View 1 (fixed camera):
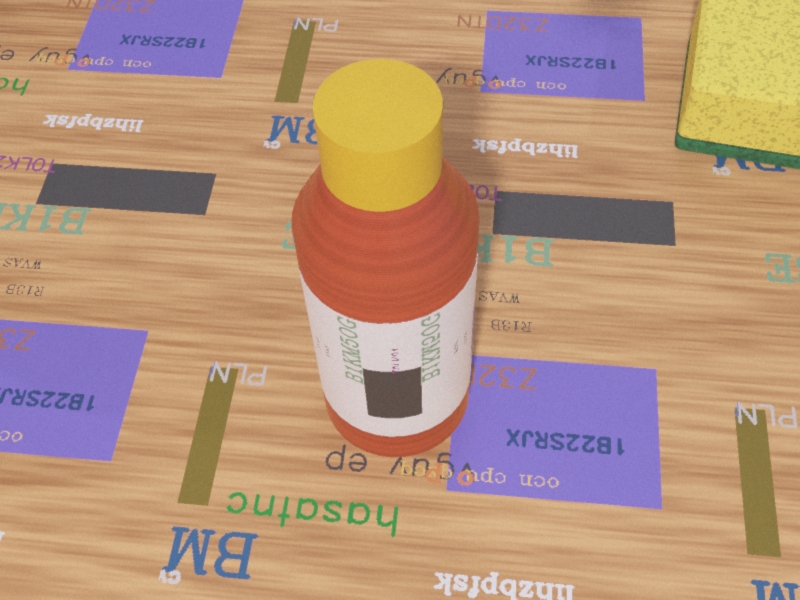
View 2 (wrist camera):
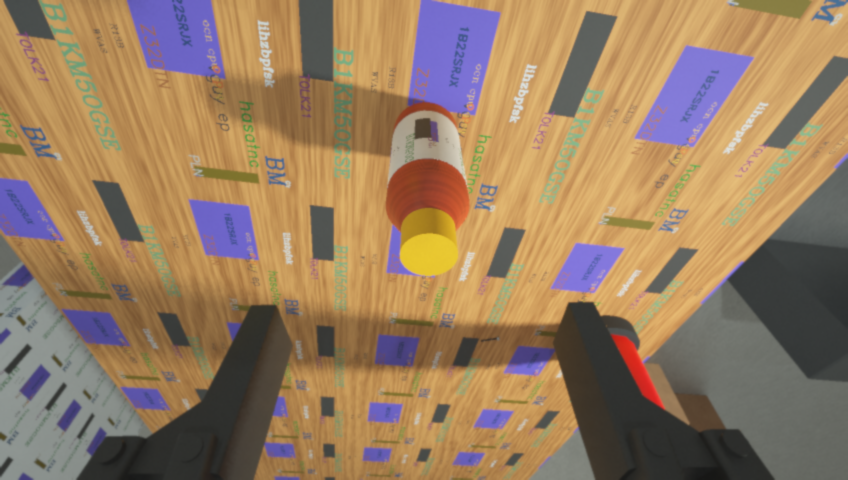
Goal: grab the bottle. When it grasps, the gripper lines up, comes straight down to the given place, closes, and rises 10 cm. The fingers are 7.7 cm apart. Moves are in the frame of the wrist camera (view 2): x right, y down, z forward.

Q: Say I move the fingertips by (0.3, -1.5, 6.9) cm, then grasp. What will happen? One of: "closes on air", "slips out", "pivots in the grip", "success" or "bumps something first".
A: closes on air
